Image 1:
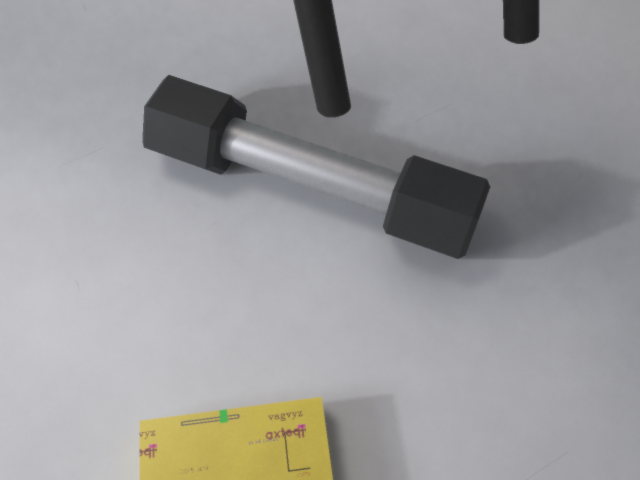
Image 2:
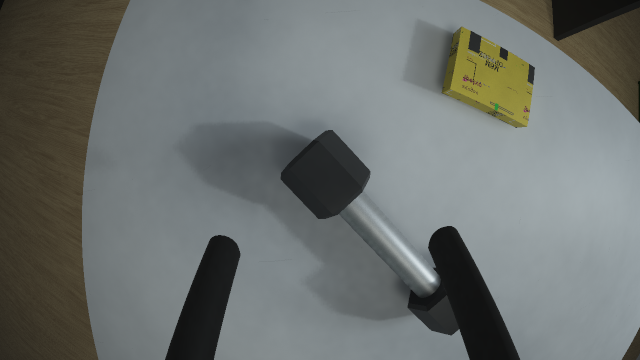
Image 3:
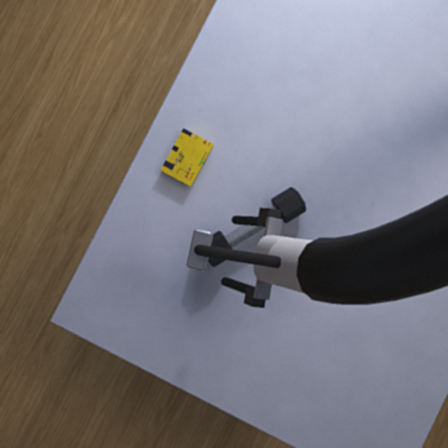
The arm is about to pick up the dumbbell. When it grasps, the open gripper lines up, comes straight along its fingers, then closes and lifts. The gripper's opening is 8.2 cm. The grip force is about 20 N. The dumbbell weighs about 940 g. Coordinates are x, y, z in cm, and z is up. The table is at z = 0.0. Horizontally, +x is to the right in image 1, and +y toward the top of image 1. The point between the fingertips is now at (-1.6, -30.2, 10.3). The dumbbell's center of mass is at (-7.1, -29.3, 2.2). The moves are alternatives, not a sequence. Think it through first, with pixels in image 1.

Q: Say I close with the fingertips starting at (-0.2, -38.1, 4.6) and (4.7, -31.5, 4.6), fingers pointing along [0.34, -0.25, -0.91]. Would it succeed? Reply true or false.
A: Open fingertips: (458, 289) and (543, 171)
Their height above the table: 4.6 cm
Way in: clear.
Between the pads: nothing. They close 0.6 cm to the side of it.
Answer: false

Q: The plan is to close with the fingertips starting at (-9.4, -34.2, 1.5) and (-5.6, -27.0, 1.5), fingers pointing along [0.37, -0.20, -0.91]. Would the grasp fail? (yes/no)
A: Open fingertips: (266, 248) and (336, 138)
Their height above the table: 1.5 cm
Way in: clear.
The fingers overlap it by 2.4 cm from their tips.
Width at the pads: 2.4 cm
Once gripped, the pads press on it about 5° from head-on.
Weight: about 940 g
Center of mass: (311, 165)
The pads can hold that.
Answer: no

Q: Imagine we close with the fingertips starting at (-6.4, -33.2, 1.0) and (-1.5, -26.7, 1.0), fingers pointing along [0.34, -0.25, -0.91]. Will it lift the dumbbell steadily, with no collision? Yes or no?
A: Open fingertips: (323, 237) and (407, 140)
Their height above the table: 1.0 cm
Way in: clear.
The fingers overlap it by 3.0 cm from their tips.
Width at the pads: 2.7 cm
Once gripped, the pads press on it about 20° from head-on.
Weight: about 940 g
Center of mass: (311, 165)
That's more twist than the pads can resist.
Answer: No

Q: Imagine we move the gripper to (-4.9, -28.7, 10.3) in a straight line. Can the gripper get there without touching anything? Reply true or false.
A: Path of the gripper's tip: (431, 72) to (356, 49)
Height above the table: 10.3 cm to 10.3 cm
Nothing is in the way.
Answer: true

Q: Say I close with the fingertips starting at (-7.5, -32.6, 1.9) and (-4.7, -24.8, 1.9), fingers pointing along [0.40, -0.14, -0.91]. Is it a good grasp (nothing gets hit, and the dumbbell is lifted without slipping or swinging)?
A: Open fingertips: (304, 218) and (352, 106)
Their height above the table: 1.9 cm
Way in: clear.
The fingers overlap it by 2.0 cm from their tips.
Width at the pads: 2.3 cm
Once gripped, the pads press on it head-on.
Weight: about 940 g
Center of mass: (311, 165)
The pads can hold that.
Answer: Yes.

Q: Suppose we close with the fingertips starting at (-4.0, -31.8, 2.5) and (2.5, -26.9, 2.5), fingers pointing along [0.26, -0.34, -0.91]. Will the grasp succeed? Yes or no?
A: Open fingertips: (369, 200) and (481, 126)
Their height above the table: 2.5 cm
Way in: a finger hits the dumbbell at (353, 184).
Answer: No

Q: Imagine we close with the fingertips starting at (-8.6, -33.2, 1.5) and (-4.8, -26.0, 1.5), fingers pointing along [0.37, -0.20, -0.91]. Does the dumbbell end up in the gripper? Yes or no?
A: Open fingertips: (282, 233) and (350, 125)
Their height above the table: 1.5 cm
Way in: clear.
The fingers overlap it by 2.5 cm from their tips.
Width at the pads: 2.4 cm
Once gripped, the pads press on it about 5° from head-on.
Weight: about 940 g
Center of mass: (311, 165)
The pads can hold that.
Answer: Yes
